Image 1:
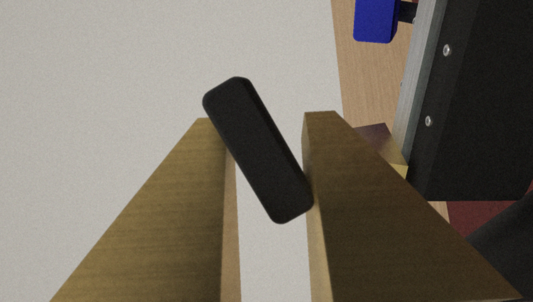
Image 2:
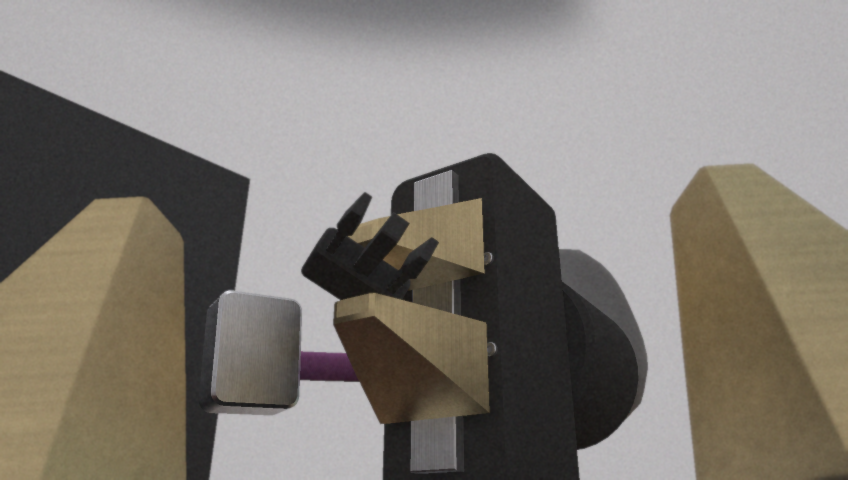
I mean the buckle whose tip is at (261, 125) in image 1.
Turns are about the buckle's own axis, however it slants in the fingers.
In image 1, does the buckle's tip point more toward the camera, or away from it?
Away
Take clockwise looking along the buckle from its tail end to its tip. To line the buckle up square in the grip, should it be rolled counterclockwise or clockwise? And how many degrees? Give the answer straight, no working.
Clockwise, 27°
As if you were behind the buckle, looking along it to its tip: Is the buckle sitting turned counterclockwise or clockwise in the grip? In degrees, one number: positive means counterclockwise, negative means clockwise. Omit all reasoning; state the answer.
27
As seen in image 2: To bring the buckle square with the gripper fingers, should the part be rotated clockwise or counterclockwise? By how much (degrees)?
Counterclockwise, 27°
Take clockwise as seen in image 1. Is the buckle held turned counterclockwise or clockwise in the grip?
Counterclockwise
